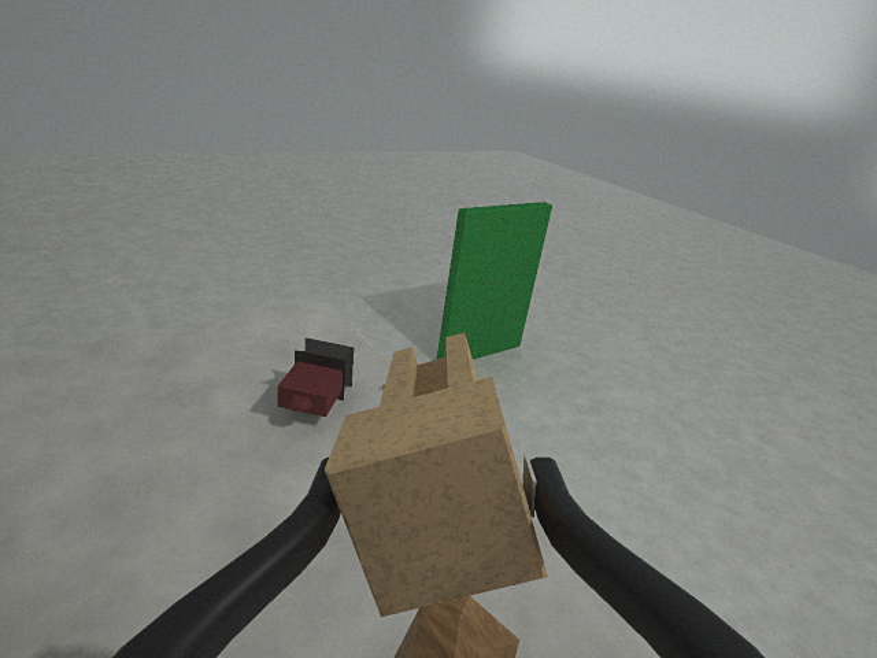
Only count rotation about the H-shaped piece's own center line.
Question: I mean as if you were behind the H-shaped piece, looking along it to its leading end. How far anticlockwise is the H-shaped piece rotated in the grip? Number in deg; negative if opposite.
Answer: +16

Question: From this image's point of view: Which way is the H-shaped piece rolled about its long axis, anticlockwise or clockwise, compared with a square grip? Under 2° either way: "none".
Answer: anticlockwise

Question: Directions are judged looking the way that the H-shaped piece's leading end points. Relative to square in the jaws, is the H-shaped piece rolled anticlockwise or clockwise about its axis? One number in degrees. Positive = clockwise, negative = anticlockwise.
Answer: -16

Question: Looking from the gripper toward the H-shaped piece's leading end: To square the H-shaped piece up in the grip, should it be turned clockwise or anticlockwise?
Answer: clockwise
